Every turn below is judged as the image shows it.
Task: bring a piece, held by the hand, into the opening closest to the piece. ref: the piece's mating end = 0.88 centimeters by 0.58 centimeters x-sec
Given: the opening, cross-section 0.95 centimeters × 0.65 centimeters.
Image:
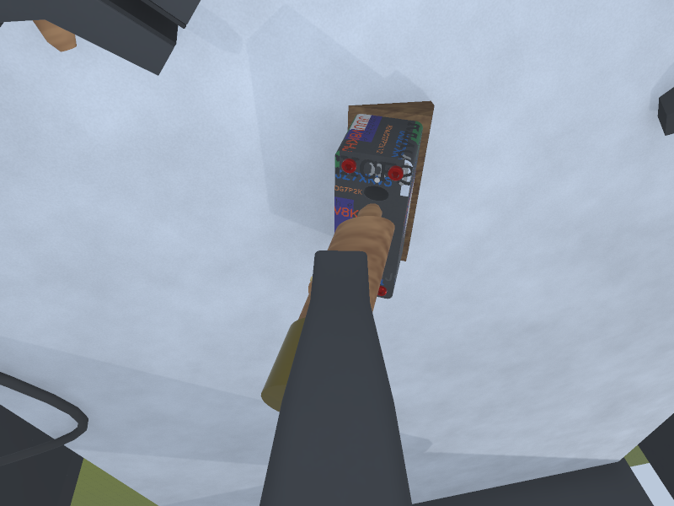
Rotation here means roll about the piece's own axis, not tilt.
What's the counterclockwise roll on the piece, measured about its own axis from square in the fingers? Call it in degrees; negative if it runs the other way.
24
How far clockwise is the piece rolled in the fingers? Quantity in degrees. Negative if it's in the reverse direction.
-24
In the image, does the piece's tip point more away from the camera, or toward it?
Away
